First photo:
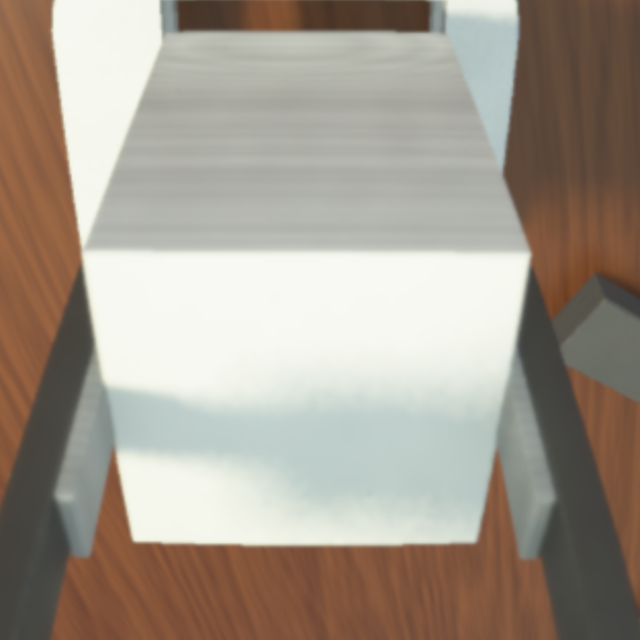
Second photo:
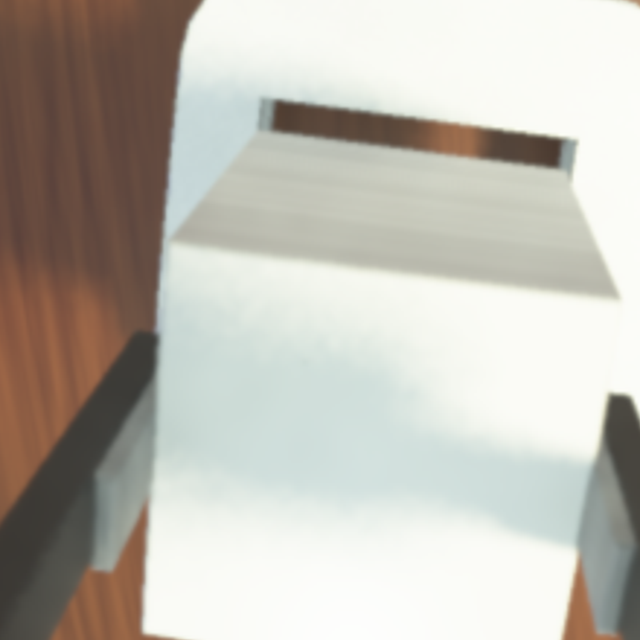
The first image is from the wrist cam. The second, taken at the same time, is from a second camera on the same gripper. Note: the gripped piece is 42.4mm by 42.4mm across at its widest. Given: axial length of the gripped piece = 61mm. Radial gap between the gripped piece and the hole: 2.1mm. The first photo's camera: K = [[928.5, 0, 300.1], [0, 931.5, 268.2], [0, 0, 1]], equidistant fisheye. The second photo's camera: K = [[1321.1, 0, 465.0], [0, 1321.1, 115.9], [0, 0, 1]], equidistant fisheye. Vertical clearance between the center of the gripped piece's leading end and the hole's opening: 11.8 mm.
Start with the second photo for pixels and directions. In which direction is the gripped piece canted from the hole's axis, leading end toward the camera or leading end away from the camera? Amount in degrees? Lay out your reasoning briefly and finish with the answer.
If it were straight, the gripped piece would be seen about 17° from end-on
It's seen about 17° from end-on
Its rear end leans 17 - 17 = 0°
So: 0 degrees

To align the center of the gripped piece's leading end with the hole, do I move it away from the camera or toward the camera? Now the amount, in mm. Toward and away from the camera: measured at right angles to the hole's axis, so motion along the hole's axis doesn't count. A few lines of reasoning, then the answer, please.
The second photo: leading end at [392, 297], hole at [399, 272]
The first photo: leading end at [306, 155], hole at [303, 126]
Let g be the gap along the axis, d the offset away from the second photo's camera, and s the offset to the right in the second photo
s ≈ -0.6 mm
In the second photo it looks 3.7 mm out along the axis: 0.27 g + 0.96 d + 0.01 s = 3.7
In the first photo it looks 4.7 mm out along the axis: 0.44 g - 0.9 d + 0.02 s = 4.7
Solving: g = 11.8 mm, d = 0.5 mm
So: toward, 0.5 mm

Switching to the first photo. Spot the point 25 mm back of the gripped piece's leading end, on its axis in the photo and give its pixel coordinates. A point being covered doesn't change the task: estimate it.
[306, 239]

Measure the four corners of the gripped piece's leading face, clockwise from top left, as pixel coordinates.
[165, 31], [447, 32], [428, 266], [183, 265]

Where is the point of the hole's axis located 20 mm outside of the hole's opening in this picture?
[302, 183]

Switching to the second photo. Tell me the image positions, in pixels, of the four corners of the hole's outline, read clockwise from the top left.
[260, 96], [579, 138], [532, 434], [230, 396]

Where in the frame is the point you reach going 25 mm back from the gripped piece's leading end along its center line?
[384, 358]

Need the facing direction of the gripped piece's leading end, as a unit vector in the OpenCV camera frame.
[-0.01, -0.16, 0.99]

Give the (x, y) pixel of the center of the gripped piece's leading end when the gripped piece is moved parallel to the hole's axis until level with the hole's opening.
[395, 274]

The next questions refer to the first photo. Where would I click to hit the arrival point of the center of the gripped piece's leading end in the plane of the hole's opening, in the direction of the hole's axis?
[306, 123]

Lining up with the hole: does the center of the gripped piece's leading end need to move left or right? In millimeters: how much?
left, 0.6 mm
